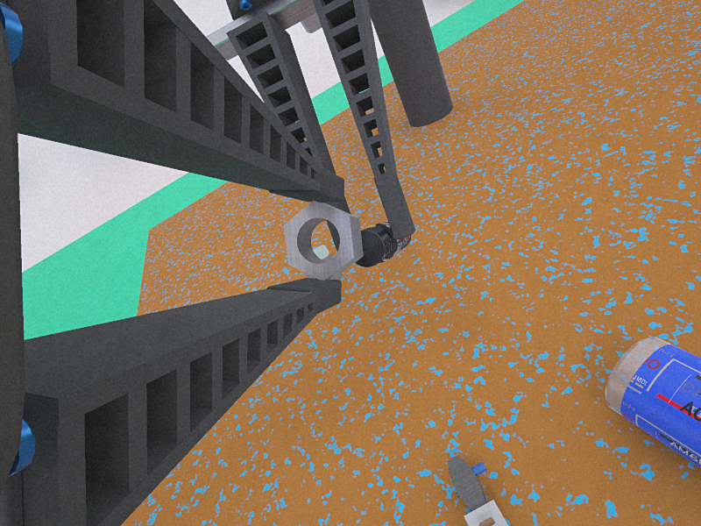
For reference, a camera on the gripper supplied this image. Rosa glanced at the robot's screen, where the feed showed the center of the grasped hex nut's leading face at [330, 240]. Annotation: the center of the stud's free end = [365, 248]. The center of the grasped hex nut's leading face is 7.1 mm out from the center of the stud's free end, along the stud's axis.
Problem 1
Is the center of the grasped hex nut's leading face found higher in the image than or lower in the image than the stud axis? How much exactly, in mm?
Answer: higher, 7.6 mm

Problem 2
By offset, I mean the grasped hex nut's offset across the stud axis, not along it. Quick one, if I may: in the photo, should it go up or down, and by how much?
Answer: Down, 7.6 mm

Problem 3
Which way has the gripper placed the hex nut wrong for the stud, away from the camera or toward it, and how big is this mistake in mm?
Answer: Away from the camera, 10.9 mm.

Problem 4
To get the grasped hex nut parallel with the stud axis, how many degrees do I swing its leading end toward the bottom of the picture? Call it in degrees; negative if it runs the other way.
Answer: -5

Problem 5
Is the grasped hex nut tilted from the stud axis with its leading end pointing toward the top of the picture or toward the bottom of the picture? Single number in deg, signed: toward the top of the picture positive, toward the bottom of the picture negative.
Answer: -5

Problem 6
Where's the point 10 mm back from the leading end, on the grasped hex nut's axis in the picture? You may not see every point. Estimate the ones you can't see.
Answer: [321, 240]

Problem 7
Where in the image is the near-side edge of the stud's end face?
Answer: [382, 243]

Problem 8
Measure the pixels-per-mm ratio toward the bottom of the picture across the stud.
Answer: 2.5

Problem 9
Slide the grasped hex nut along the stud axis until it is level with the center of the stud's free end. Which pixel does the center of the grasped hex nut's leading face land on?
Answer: [335, 239]
